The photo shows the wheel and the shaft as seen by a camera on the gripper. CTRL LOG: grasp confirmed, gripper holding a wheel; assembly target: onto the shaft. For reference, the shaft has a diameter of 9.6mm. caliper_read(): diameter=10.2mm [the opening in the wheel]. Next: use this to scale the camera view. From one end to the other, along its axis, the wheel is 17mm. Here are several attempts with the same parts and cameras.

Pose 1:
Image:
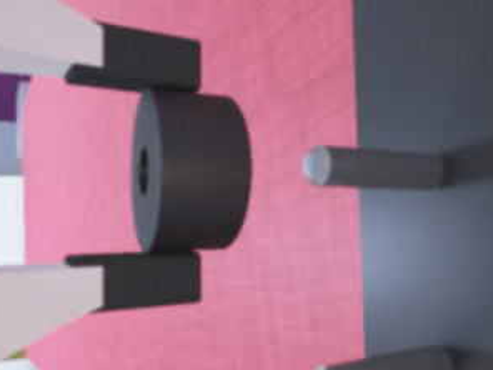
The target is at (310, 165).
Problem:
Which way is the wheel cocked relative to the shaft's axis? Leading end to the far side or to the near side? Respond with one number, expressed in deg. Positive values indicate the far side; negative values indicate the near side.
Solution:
-7

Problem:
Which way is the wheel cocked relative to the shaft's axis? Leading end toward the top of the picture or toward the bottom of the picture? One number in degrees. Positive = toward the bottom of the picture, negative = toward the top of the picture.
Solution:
-1

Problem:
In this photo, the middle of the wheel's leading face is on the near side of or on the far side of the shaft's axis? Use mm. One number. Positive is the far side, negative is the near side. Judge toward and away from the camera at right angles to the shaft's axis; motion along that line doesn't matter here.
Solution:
5

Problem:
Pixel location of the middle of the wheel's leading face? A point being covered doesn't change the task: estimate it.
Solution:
(223, 173)

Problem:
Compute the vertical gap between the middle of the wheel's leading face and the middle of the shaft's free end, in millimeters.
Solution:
19 mm

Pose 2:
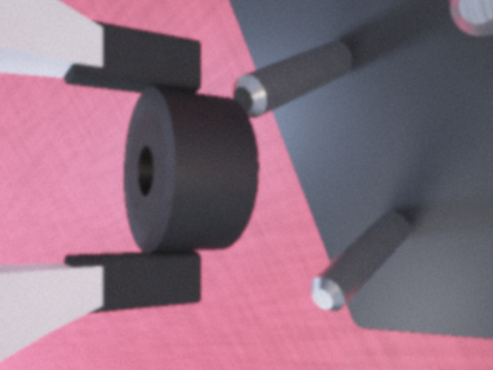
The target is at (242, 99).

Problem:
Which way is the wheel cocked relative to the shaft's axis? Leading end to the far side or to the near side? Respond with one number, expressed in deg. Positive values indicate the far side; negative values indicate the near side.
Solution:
-12

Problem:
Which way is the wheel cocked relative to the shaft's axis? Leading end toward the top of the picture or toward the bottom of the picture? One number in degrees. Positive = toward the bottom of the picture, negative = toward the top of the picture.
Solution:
27

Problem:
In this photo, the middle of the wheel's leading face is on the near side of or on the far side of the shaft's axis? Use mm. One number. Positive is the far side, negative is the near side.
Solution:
7

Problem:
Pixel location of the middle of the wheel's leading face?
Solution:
(222, 174)

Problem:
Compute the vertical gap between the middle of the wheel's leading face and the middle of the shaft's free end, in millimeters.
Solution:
9 mm

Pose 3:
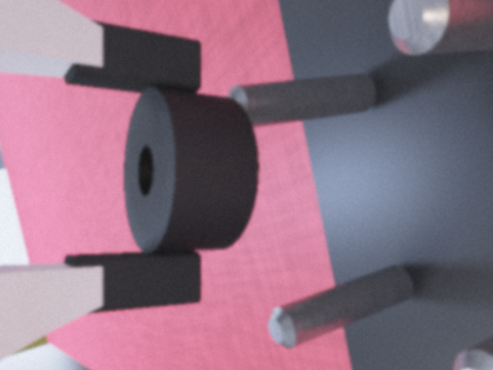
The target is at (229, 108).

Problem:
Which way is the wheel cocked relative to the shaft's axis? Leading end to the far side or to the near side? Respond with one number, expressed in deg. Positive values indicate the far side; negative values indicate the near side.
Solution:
-1

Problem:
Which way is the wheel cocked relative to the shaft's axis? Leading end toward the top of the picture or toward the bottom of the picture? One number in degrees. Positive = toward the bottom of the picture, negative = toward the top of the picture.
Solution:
12

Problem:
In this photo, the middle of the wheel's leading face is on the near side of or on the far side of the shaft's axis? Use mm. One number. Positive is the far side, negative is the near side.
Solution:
1

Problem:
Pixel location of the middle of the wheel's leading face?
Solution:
(222, 174)

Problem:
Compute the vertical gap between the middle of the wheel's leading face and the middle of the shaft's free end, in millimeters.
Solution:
4 mm

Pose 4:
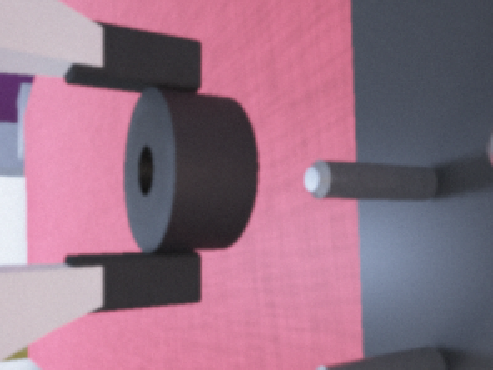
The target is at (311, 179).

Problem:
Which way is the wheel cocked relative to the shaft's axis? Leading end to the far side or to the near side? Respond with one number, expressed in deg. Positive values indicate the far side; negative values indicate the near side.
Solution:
0

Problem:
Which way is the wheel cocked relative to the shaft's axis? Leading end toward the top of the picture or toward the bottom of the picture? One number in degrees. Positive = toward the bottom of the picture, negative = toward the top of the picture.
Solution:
0

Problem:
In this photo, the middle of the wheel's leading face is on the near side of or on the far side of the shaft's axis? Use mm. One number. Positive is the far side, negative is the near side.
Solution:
0

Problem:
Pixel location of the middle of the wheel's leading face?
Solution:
(222, 174)

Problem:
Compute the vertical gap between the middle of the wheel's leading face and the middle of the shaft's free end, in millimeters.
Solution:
24 mm

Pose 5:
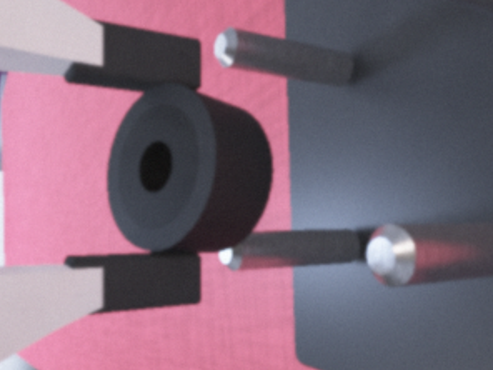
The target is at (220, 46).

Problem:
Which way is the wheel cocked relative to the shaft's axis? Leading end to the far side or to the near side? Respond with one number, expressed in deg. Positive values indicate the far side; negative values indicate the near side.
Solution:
17

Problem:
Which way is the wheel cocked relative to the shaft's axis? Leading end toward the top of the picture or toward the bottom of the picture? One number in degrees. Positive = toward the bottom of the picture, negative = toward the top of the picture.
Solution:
9

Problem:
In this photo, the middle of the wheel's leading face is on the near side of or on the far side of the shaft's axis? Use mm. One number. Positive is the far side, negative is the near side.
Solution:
-16

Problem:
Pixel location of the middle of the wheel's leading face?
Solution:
(216, 179)

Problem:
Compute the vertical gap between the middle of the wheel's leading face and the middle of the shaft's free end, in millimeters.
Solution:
5 mm

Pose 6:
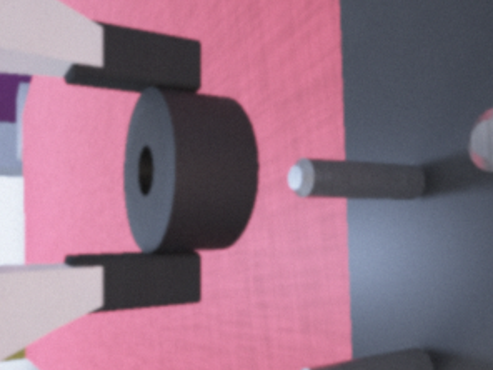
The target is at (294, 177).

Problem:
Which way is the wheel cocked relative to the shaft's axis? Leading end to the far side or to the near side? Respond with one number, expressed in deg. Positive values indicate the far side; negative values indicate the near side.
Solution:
0

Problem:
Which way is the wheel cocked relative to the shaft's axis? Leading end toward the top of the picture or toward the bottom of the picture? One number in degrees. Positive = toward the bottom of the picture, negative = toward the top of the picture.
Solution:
0

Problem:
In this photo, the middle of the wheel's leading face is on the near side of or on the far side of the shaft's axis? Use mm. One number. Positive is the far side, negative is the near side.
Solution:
0

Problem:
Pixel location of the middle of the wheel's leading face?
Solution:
(222, 174)

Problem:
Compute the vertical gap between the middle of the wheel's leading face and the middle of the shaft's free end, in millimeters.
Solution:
19 mm

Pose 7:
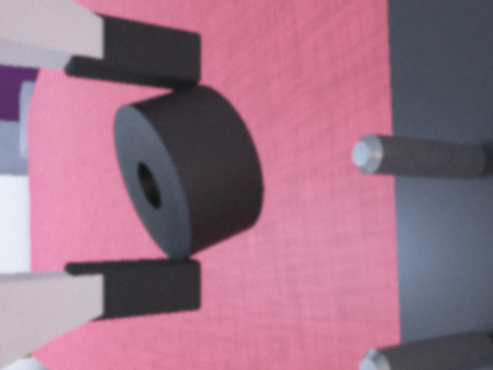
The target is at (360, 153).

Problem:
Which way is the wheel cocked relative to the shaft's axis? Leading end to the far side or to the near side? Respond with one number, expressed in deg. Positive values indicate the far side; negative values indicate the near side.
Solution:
3

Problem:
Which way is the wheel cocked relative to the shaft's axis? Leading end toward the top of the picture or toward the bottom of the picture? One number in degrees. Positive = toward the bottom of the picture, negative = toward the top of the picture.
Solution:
-21

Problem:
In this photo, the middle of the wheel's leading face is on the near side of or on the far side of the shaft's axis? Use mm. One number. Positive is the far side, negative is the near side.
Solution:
9

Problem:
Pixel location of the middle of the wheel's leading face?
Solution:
(220, 159)

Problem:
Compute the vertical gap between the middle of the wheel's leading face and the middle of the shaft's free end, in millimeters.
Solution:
31 mm

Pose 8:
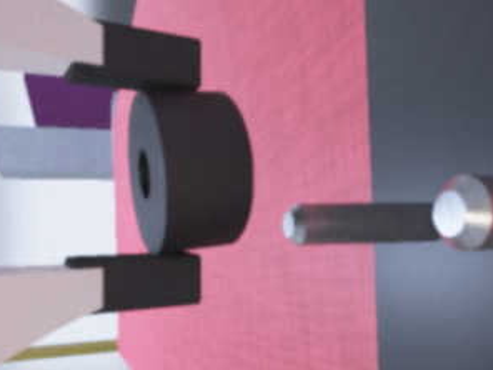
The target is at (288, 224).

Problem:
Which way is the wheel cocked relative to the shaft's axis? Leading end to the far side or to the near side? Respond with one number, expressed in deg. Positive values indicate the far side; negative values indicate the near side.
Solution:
5

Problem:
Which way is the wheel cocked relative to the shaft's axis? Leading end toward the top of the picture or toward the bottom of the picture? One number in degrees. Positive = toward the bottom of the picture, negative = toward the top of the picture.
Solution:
-5

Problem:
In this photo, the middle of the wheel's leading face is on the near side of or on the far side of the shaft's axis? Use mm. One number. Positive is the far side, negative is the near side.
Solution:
3

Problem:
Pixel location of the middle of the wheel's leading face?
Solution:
(223, 169)

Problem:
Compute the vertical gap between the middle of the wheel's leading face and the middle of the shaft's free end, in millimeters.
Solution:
14 mm
